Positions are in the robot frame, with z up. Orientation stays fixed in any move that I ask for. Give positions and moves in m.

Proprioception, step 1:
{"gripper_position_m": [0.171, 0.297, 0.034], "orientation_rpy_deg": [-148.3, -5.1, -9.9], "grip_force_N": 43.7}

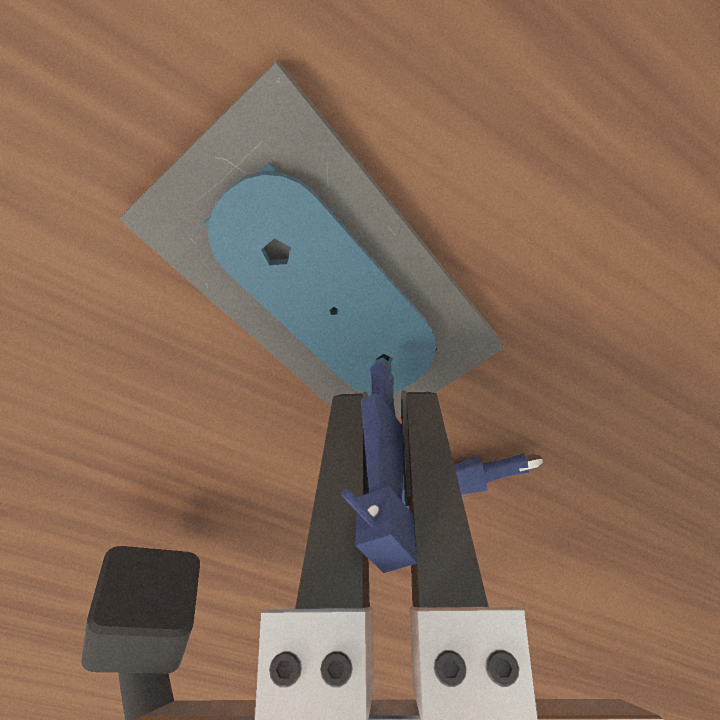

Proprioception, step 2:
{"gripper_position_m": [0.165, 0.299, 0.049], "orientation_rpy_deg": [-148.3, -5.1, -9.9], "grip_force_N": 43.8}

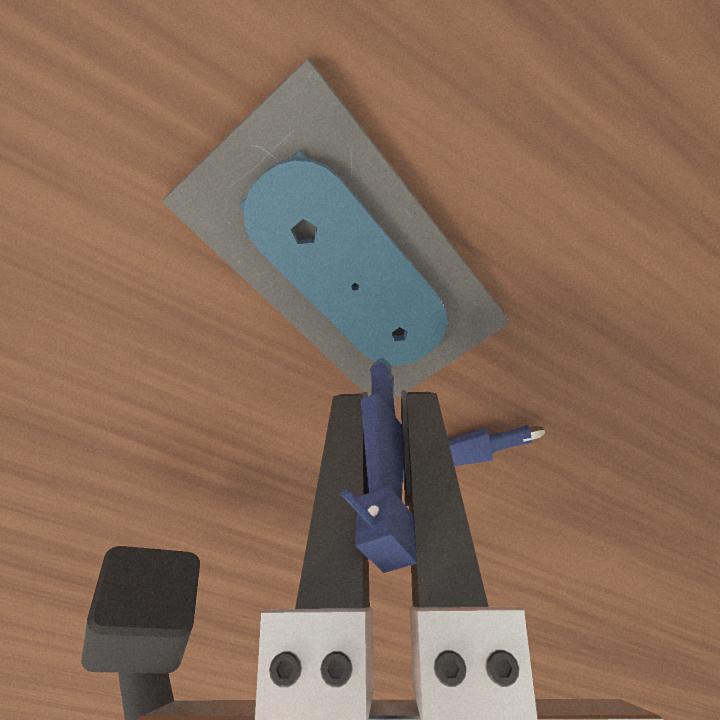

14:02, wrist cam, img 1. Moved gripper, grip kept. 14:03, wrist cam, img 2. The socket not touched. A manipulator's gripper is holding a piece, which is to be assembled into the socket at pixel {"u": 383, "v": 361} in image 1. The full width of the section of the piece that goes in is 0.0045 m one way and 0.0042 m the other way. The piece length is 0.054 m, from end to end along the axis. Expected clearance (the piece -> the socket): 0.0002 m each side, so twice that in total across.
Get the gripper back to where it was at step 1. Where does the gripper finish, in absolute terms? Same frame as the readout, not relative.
[0.171, 0.297, 0.034]

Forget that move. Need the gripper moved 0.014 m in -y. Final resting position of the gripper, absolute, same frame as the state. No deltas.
[0.165, 0.285, 0.049]

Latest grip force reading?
43.8 N
